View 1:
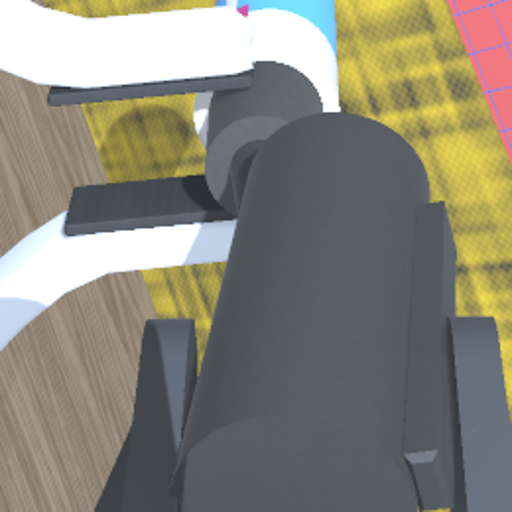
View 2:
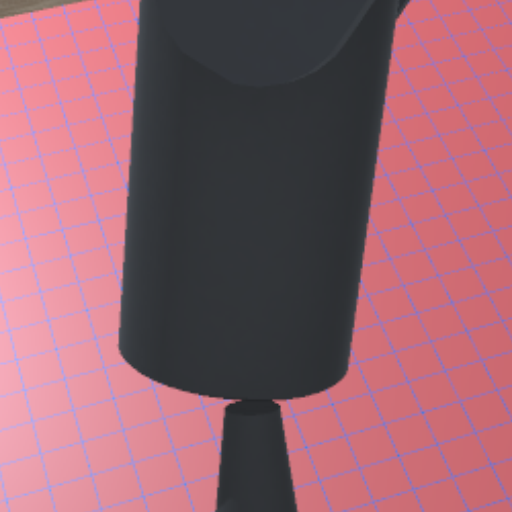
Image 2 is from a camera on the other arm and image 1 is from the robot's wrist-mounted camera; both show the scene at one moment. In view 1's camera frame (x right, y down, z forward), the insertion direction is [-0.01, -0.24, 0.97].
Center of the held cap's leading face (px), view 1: (338, 190)
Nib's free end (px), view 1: (258, 211)
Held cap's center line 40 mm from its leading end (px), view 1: (295, 493)
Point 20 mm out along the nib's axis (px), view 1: (249, 310)
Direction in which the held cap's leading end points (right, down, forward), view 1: [0.08, -0.38, 0.92]
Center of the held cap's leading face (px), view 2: (234, 356)
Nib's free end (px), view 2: (252, 407)
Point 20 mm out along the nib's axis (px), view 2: (241, 124)
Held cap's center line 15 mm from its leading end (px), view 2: (253, 167)
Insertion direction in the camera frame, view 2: [0.00, 0.96, 0.29]
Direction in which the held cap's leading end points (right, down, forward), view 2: [-0.15, 0.91, 0.38]
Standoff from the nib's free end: 1.7 mm
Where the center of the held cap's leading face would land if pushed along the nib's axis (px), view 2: (235, 377)
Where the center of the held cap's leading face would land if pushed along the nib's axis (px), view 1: (338, 183)

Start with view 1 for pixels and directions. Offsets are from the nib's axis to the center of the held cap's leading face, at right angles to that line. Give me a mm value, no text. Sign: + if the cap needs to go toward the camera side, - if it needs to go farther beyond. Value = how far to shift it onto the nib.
-3.2

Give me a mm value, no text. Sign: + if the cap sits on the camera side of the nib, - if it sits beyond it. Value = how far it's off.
3.2

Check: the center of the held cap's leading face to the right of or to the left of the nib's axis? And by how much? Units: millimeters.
Right, 7.8 mm

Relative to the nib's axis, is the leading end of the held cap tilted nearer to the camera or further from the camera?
Nearer

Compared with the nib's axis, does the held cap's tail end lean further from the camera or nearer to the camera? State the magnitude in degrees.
Further, 9.2°

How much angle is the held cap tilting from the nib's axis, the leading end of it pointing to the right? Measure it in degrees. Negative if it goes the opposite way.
+5.2
